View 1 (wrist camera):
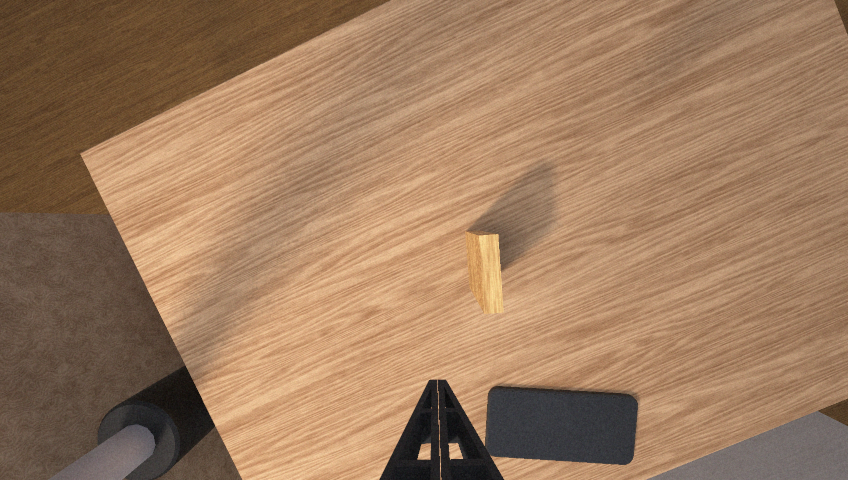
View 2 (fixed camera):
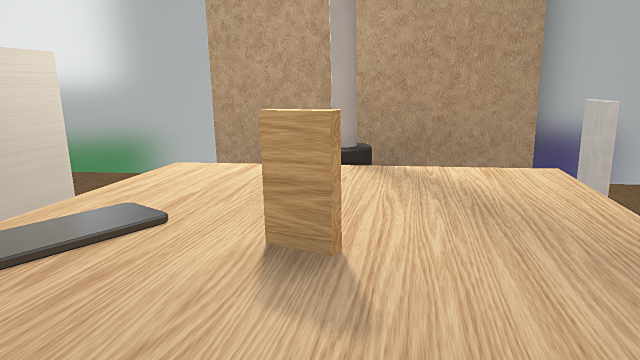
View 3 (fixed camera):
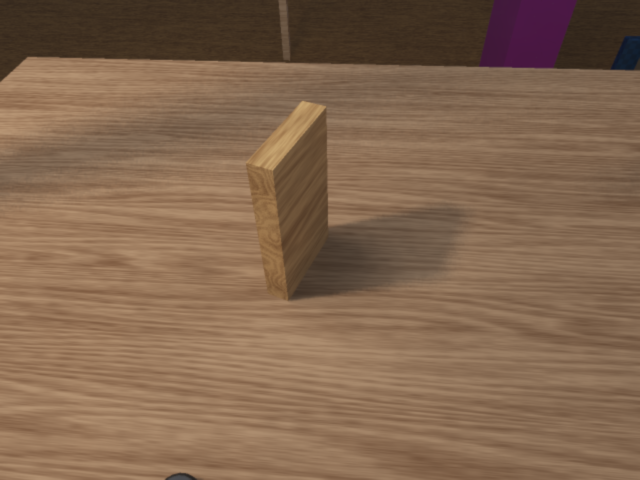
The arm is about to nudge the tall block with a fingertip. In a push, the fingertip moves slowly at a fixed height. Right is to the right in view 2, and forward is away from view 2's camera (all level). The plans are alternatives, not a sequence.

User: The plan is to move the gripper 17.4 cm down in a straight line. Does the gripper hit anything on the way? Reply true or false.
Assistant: false

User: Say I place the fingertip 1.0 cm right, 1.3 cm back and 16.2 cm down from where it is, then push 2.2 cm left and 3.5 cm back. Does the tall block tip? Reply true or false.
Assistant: true
